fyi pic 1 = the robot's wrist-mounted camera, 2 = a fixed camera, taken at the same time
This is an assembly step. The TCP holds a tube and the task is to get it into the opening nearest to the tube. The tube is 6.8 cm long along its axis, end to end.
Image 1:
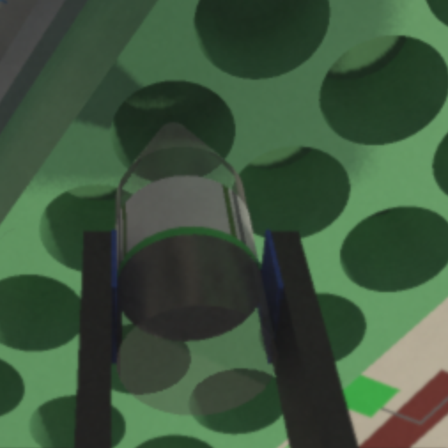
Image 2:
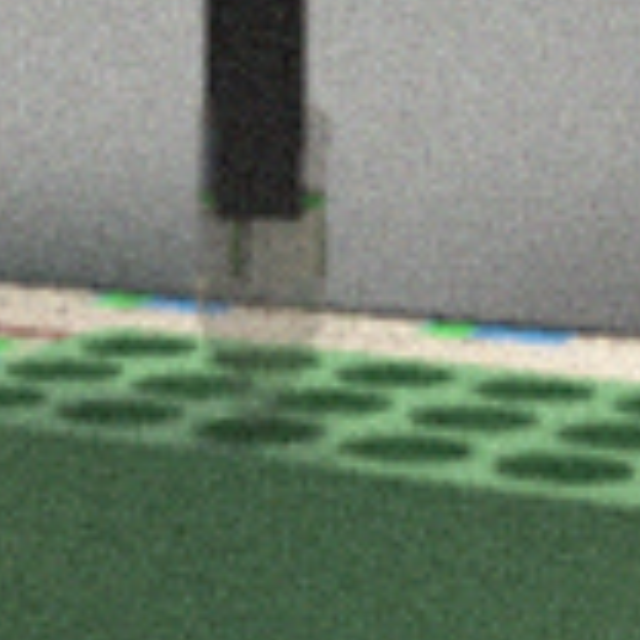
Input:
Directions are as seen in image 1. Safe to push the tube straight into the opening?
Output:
Yes. It's lined up and straight, so guide it straight in.
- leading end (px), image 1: (172, 134)
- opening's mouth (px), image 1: (172, 134)
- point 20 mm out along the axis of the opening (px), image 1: (178, 186)
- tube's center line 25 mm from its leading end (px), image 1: (179, 200)
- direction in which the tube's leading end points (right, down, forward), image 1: [0.00, -0.53, 0.85]
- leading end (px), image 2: (259, 429)
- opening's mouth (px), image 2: (259, 430)
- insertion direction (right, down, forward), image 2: [-0.01, 0.97, 0.26]
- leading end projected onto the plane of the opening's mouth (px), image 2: (259, 430)
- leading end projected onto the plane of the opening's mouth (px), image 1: (172, 134)

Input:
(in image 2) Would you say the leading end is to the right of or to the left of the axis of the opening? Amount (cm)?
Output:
0.0 cm

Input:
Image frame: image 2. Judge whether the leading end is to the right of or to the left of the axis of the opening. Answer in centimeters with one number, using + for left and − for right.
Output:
0.0
